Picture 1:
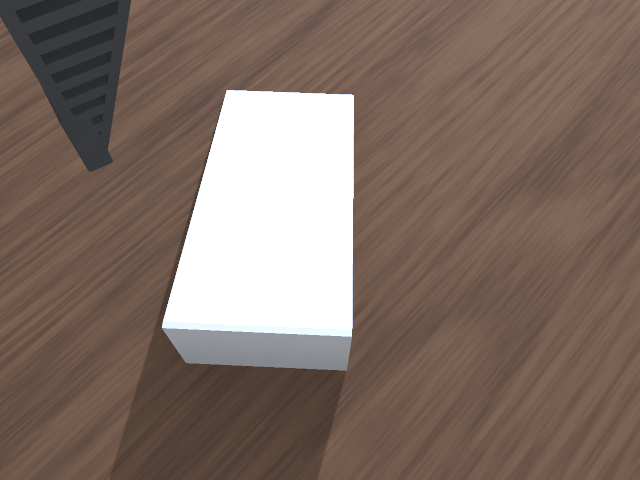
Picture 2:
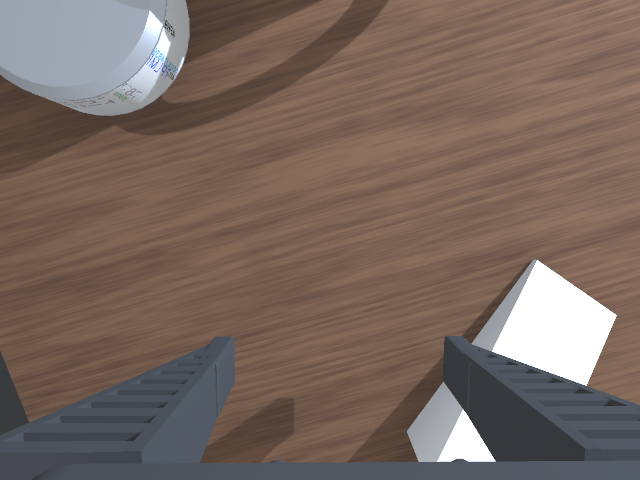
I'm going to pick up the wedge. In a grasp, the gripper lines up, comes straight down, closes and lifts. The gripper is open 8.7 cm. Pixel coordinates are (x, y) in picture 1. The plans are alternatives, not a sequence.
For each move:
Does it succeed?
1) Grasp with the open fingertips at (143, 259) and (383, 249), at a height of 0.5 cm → Yes
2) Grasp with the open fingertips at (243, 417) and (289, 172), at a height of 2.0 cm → No
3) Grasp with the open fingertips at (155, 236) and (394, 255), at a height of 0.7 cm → Yes
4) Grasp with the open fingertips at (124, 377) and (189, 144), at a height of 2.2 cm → No
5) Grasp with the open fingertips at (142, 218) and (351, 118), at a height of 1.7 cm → No
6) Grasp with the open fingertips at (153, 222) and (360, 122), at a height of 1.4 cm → No
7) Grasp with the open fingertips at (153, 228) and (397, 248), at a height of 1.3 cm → Yes
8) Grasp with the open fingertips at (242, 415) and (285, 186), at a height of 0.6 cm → No
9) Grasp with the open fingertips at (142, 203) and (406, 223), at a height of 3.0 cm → No
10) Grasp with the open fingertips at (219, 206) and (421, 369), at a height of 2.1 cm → No
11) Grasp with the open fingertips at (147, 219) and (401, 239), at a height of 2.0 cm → Yes
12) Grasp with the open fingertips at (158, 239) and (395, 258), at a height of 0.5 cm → Yes
